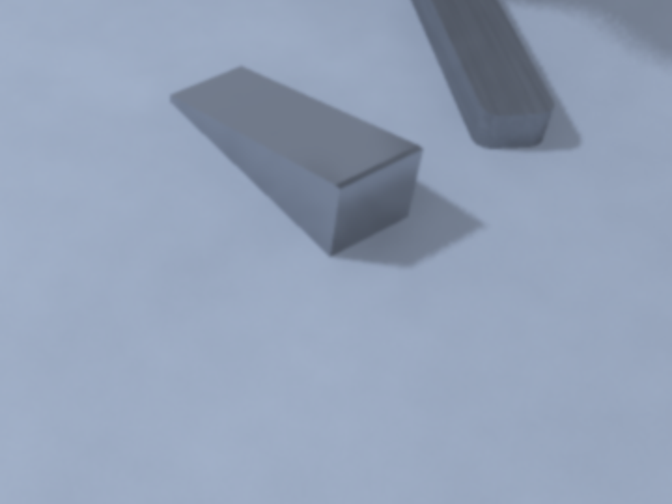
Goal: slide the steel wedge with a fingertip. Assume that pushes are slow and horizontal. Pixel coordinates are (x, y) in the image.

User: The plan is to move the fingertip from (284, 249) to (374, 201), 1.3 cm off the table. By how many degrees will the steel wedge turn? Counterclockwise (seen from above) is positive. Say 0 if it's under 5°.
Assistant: 21
